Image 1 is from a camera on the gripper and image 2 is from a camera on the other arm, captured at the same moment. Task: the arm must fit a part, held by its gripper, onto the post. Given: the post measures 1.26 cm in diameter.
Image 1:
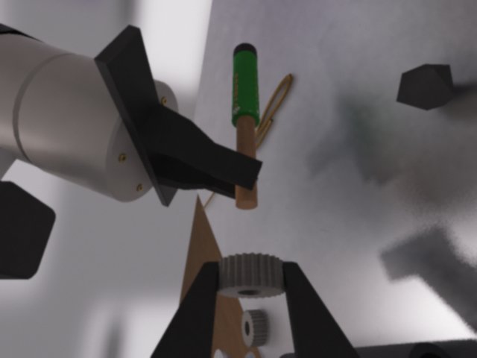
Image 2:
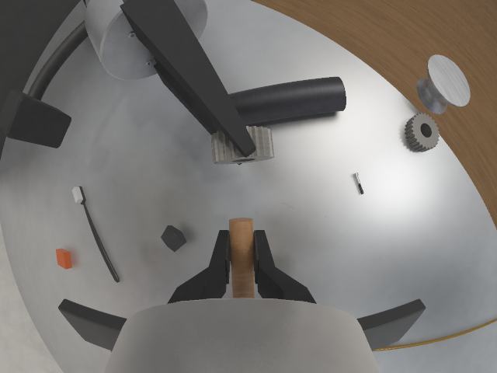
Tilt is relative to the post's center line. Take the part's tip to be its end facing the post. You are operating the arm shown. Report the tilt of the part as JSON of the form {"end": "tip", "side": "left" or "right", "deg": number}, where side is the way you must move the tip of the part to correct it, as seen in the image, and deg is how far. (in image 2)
{"end": "tip", "side": "left", "deg": 3.6}
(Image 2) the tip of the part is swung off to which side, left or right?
right
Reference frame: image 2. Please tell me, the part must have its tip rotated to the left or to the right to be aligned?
To the left.
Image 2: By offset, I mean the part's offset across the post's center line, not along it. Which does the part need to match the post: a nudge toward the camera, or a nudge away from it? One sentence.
It needs a nudge toward the camera.
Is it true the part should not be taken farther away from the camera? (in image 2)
Yes
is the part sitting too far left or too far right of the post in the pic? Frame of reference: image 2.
too far right
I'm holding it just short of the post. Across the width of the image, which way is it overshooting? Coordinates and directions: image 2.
To the right.
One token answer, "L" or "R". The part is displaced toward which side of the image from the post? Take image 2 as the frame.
R
